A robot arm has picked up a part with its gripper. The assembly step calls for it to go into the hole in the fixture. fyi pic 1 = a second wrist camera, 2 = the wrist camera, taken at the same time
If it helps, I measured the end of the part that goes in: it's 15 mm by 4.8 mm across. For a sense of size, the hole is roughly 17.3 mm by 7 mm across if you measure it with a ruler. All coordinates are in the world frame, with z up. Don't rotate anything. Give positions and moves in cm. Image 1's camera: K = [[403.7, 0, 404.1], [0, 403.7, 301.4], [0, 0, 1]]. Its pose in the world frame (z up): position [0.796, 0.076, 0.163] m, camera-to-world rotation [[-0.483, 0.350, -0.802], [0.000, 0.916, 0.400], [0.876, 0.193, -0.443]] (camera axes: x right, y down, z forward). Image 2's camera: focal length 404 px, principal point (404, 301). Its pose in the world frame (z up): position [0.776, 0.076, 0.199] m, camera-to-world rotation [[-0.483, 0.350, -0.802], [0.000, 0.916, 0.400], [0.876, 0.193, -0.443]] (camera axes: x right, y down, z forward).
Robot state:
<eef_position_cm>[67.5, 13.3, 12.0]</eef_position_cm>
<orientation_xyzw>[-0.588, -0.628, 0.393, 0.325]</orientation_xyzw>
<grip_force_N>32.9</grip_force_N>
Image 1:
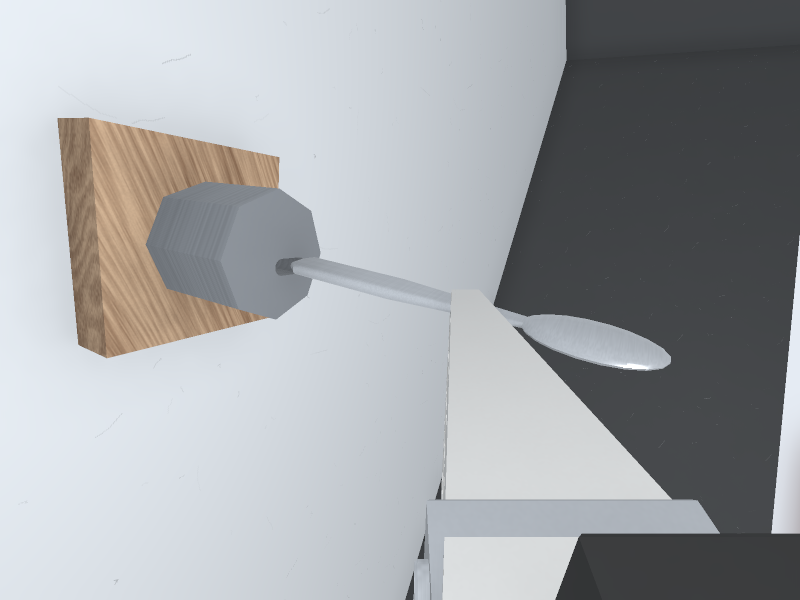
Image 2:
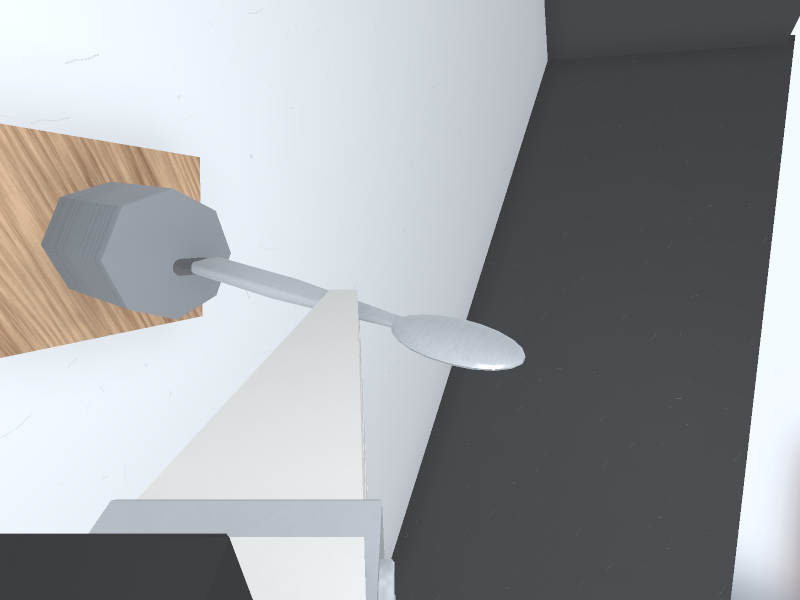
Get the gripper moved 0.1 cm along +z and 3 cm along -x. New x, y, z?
[64.5, 13.3, 12.1]
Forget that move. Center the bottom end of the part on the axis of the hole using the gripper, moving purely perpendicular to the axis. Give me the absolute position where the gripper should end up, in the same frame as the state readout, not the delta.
[67.8, 13.4, 12.0]
